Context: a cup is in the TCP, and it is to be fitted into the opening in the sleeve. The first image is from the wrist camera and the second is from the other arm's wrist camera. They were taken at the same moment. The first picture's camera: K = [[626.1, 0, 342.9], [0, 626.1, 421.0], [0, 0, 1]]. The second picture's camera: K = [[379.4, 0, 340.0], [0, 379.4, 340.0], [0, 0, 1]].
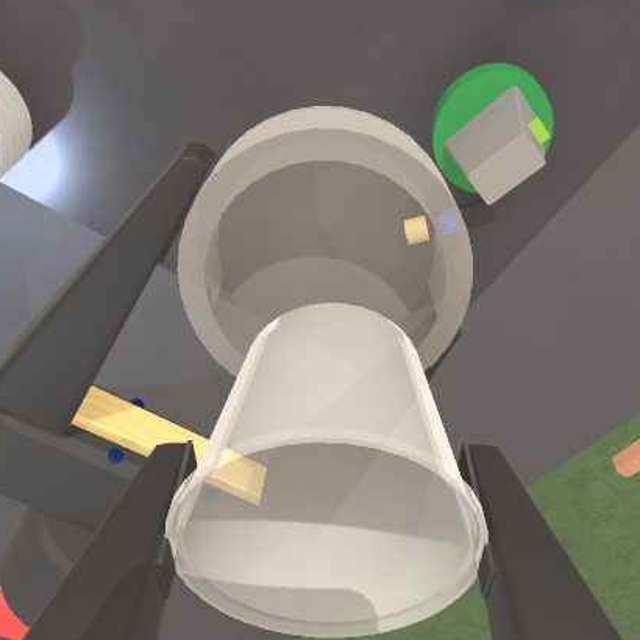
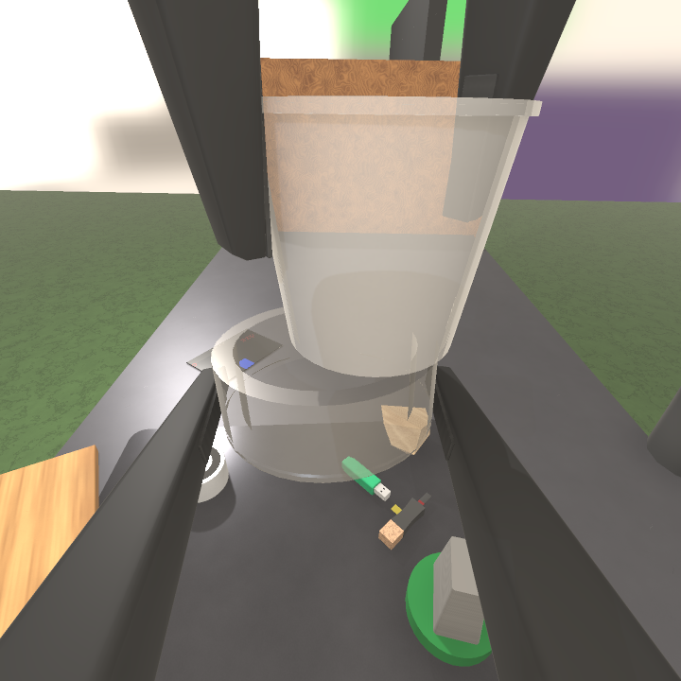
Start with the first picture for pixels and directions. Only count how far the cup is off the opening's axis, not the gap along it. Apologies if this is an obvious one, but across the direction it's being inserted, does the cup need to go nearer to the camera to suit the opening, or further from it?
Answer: nearer
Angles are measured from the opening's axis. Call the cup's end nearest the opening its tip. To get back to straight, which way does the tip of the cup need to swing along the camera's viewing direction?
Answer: Away from the camera
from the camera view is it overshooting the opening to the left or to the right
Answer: to the right
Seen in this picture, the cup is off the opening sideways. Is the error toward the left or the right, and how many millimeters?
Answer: Toward the right, 2.0 mm
